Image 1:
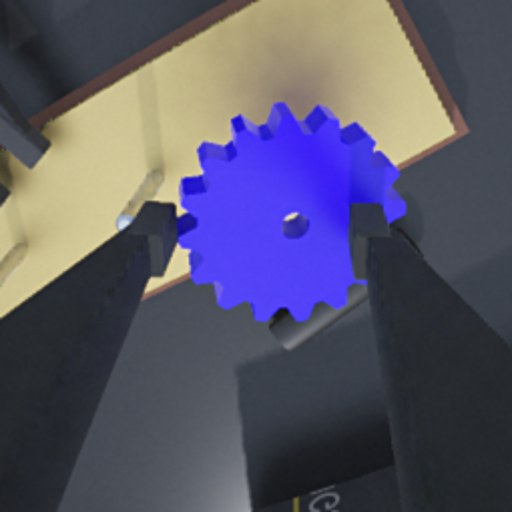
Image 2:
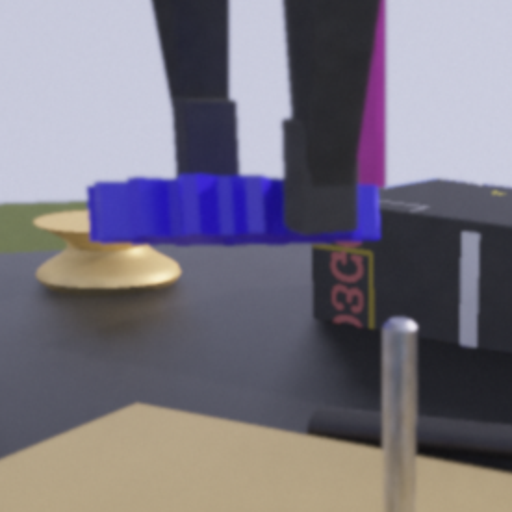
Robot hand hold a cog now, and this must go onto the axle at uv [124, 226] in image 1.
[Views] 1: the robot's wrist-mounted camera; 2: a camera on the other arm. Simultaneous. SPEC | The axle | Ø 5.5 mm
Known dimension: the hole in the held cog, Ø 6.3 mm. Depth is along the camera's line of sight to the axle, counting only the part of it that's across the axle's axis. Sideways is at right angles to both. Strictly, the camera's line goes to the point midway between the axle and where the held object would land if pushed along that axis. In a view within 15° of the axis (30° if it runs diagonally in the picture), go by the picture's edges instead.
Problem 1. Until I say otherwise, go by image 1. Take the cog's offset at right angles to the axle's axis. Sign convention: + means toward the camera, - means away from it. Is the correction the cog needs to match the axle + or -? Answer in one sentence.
The correction is -.
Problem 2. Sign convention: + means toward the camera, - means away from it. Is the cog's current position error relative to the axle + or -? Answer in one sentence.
The error is +.
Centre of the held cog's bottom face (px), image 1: [286, 207]
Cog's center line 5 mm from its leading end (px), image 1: [291, 217]
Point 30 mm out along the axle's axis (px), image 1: [90, 281]
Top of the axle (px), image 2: [399, 320]
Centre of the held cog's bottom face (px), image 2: [242, 240]
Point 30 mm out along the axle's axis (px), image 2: [400, 135]
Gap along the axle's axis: 0.7 cm
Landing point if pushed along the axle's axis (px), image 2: [244, 277]
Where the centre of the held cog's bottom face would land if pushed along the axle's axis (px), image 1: [287, 196]
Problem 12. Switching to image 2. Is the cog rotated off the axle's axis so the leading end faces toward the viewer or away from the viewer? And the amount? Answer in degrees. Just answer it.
Toward, 14 deg
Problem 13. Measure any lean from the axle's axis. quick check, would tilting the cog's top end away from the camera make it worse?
yes
